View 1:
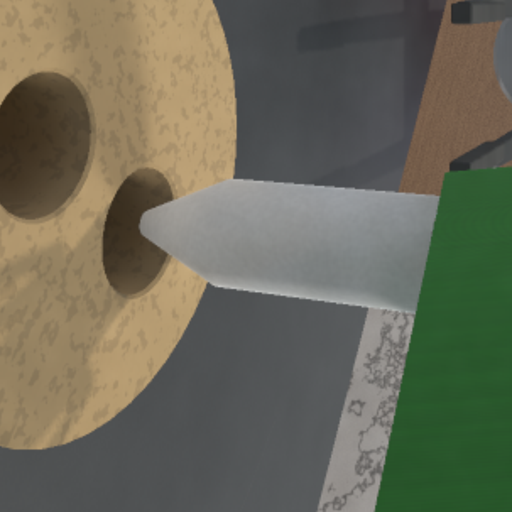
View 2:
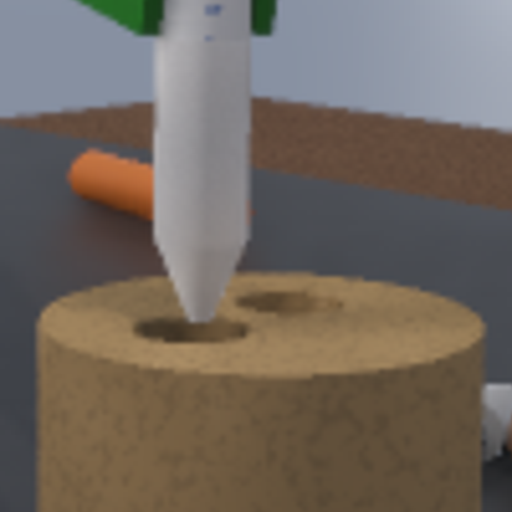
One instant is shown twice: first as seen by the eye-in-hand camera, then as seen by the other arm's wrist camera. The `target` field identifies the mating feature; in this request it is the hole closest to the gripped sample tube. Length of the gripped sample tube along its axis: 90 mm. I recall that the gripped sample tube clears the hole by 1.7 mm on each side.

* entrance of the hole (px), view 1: [143, 230]
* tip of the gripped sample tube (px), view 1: [147, 223]
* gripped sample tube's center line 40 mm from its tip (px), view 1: [406, 251]
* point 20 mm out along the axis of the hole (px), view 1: [263, 244]
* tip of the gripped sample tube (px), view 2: [200, 320]
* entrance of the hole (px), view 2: [191, 328]
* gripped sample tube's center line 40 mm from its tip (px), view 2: [202, 68]
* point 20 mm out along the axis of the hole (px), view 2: [192, 203]
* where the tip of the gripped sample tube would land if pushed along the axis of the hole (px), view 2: [200, 327]
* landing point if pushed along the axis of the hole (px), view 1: [140, 222]
